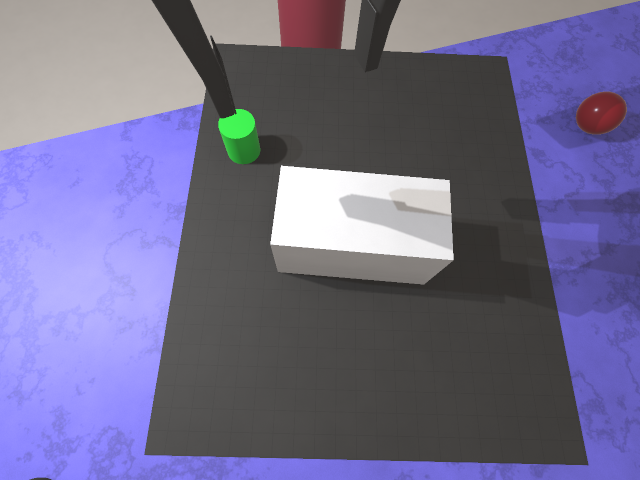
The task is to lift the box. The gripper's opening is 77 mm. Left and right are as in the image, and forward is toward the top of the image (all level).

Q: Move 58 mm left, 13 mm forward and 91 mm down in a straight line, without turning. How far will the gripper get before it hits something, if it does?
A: All the way
